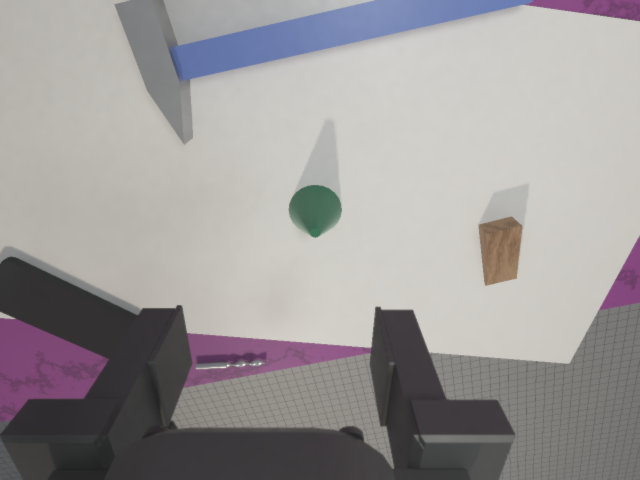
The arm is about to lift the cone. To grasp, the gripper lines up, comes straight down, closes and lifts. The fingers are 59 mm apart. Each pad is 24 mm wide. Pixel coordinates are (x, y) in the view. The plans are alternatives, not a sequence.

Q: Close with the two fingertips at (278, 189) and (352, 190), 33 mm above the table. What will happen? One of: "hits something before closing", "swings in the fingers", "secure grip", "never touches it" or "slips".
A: never touches it

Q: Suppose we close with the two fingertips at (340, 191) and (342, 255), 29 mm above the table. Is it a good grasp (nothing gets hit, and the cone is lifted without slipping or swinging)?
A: No

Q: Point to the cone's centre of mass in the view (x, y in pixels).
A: (315, 216)

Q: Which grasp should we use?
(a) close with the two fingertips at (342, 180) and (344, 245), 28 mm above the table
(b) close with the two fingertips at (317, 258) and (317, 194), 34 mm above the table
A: (b)

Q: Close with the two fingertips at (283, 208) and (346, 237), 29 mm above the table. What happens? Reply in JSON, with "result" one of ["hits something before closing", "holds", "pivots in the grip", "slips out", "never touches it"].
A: {"result": "holds"}

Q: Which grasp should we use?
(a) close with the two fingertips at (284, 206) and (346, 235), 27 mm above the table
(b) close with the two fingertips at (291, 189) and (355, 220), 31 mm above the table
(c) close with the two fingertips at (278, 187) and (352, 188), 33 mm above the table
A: (a)

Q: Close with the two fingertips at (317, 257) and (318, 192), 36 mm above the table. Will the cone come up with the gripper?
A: Yes.

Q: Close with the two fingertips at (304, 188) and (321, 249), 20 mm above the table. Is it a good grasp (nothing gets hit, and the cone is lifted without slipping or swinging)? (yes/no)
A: yes

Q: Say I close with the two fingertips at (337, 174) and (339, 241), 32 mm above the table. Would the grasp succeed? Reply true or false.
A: false

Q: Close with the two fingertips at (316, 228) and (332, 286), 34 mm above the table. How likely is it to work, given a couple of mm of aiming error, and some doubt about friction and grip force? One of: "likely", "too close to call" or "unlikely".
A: unlikely
